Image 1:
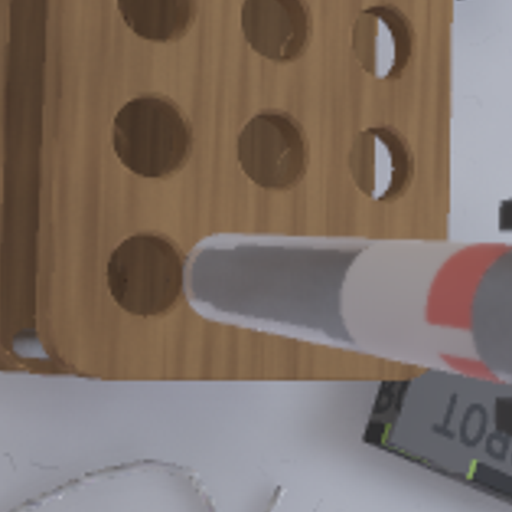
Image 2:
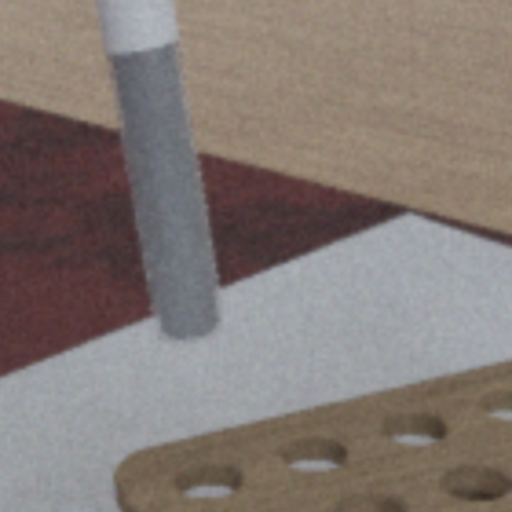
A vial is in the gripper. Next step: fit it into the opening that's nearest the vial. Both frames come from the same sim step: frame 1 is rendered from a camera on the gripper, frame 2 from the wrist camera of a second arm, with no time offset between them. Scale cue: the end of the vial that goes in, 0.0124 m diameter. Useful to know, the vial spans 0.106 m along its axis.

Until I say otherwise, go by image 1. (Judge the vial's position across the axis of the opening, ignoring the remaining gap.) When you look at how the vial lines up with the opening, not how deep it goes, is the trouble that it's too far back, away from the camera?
No

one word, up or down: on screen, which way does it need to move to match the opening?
up

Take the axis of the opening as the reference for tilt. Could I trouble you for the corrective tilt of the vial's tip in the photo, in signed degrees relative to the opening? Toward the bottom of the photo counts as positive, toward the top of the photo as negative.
+3.8°

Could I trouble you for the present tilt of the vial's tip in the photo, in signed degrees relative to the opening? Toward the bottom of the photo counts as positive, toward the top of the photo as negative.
-3.8°

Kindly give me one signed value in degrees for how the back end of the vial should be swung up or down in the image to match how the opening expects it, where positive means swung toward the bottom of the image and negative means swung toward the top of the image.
-3.8°

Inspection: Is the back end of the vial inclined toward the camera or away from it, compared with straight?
The back end is inclined 7.0° toward the camera.
